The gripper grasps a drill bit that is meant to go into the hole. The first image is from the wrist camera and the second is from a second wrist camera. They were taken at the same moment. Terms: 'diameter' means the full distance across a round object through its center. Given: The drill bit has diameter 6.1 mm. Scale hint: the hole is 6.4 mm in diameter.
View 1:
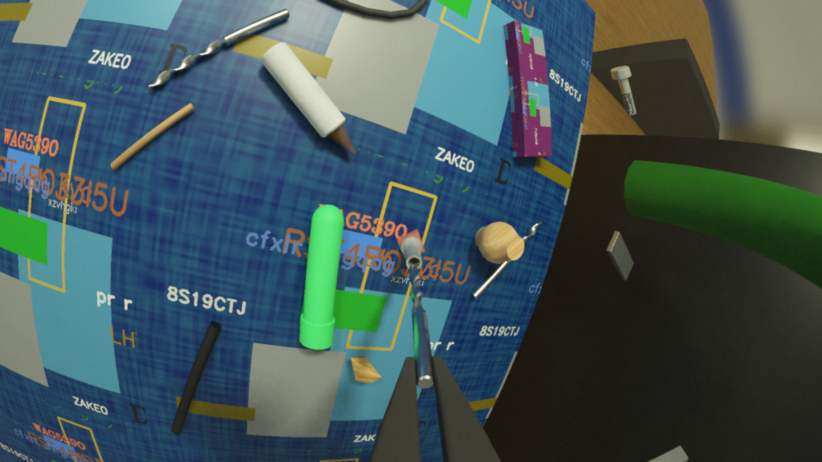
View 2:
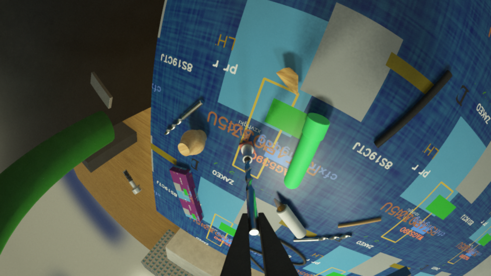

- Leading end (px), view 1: [414, 265]
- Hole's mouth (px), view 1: [414, 262]
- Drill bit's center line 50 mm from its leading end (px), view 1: [419, 321]
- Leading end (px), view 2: [247, 161]
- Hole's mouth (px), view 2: [247, 159]
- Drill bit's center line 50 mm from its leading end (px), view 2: [250, 195]
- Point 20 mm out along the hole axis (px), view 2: [247, 170]
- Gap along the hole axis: 4 mm
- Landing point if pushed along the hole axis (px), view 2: [247, 159]
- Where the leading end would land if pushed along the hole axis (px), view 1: [414, 262]
